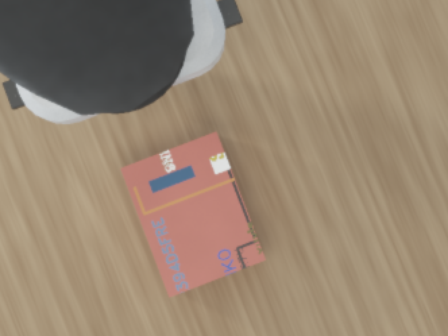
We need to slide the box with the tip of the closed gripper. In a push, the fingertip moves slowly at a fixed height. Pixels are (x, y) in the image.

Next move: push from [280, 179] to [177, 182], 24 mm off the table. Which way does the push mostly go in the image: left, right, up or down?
left

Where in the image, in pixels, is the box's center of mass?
[194, 213]

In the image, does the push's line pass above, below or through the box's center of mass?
Above it

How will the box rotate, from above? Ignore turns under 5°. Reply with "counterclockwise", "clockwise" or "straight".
counterclockwise
